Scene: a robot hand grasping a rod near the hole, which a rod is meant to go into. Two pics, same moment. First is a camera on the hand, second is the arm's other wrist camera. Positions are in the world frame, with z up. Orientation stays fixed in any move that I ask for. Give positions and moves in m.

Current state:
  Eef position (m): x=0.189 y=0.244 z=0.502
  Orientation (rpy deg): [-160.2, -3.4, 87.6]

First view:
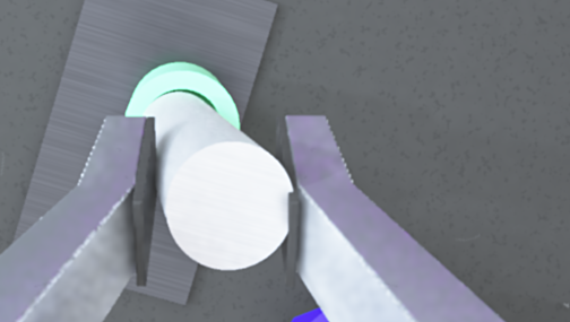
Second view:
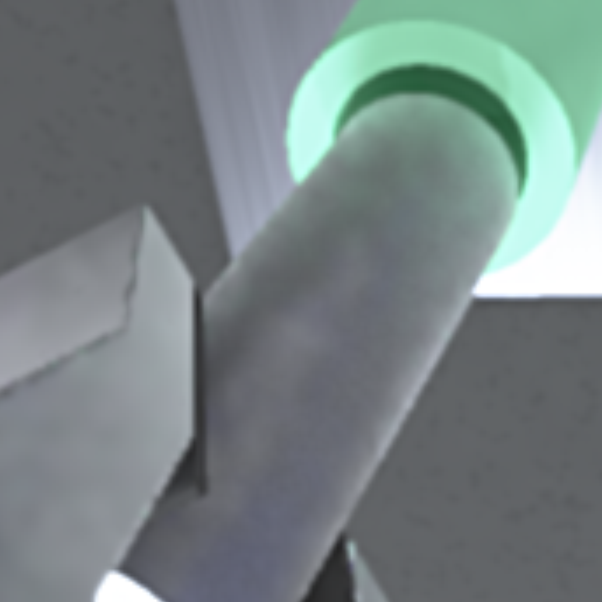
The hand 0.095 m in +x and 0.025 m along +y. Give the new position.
x=0.284 y=0.269 z=0.502
